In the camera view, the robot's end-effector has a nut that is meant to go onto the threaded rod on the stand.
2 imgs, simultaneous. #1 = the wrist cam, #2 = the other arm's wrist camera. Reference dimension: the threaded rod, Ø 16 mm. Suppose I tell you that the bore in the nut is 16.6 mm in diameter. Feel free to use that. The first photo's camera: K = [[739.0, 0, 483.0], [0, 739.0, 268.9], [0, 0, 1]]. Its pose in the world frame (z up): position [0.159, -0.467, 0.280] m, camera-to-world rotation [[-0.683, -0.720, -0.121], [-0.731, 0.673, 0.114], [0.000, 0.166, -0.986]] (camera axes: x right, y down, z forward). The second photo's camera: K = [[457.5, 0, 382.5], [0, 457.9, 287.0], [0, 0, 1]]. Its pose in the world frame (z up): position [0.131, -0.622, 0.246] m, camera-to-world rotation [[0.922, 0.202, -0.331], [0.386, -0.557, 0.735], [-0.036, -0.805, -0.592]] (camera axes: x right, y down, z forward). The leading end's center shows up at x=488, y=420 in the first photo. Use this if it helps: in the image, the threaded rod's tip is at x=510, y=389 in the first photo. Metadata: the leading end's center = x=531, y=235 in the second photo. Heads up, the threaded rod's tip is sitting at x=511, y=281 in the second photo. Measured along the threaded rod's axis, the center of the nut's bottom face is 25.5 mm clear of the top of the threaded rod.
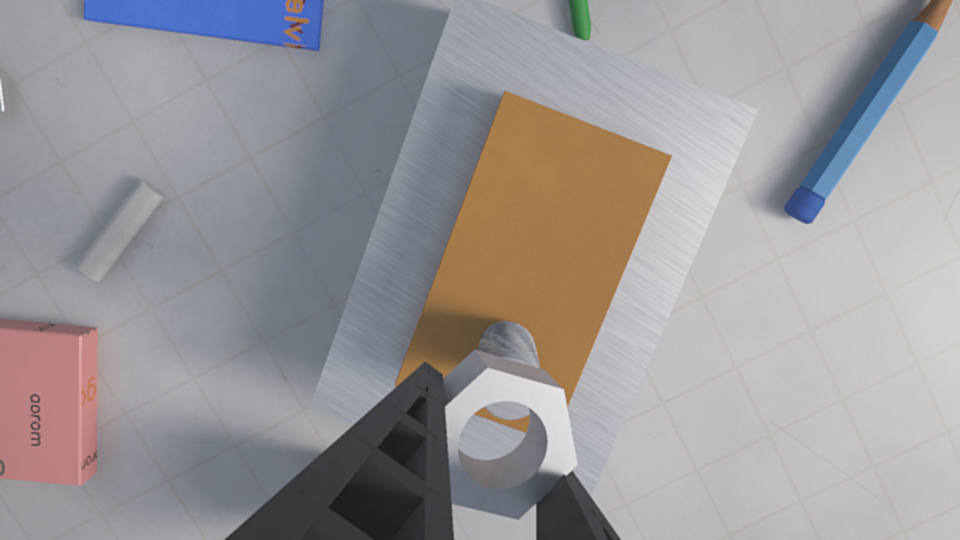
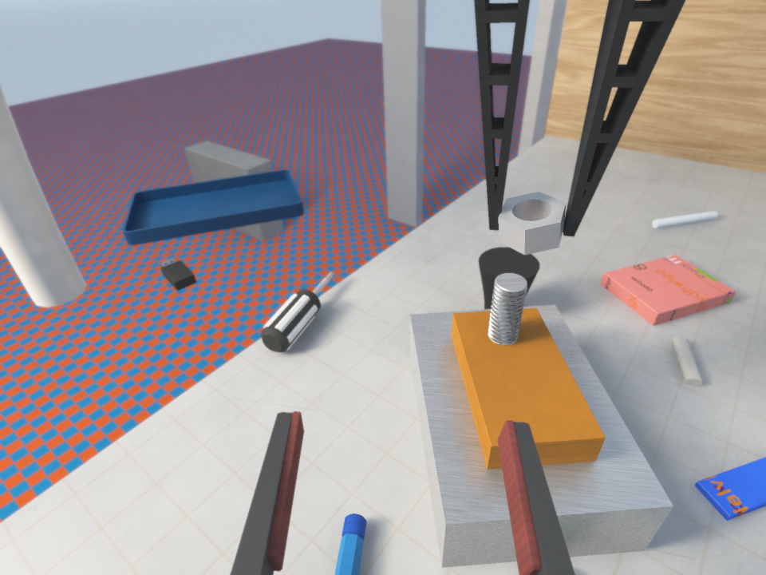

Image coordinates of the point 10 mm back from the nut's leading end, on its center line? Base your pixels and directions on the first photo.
x=499, y=438
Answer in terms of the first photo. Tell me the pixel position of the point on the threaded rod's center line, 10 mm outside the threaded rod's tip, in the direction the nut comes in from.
x=512, y=403
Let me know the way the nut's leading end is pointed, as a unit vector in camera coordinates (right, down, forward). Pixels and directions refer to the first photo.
[-0.18, -0.14, 0.97]
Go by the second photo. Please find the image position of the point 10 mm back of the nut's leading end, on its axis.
x=531, y=216
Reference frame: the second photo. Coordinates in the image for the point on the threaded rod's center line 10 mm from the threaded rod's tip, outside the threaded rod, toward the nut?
x=514, y=264
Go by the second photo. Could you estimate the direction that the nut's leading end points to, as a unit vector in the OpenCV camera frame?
[0.19, 0.73, 0.66]
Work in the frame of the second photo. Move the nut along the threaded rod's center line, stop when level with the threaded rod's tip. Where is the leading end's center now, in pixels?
x=523, y=280
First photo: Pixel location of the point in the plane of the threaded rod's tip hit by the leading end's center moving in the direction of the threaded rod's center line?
x=488, y=379
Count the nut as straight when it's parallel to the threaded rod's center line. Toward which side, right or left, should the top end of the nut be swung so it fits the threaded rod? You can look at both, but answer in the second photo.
right
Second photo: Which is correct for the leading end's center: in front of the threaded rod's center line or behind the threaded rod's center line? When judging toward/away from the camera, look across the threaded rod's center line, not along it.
Behind
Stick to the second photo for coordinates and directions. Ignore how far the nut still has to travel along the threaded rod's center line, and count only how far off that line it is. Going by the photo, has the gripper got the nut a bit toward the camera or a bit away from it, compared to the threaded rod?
A bit away from the camera, 1.9 mm.
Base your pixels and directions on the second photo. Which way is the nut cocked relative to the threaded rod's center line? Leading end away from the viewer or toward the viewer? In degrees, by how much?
Away, 8 degrees
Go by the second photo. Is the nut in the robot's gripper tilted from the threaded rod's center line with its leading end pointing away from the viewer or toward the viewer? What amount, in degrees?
Away, 8 degrees
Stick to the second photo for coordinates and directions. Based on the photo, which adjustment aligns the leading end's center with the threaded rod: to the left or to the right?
Left
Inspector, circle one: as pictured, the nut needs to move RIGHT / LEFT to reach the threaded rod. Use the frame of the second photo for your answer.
Left
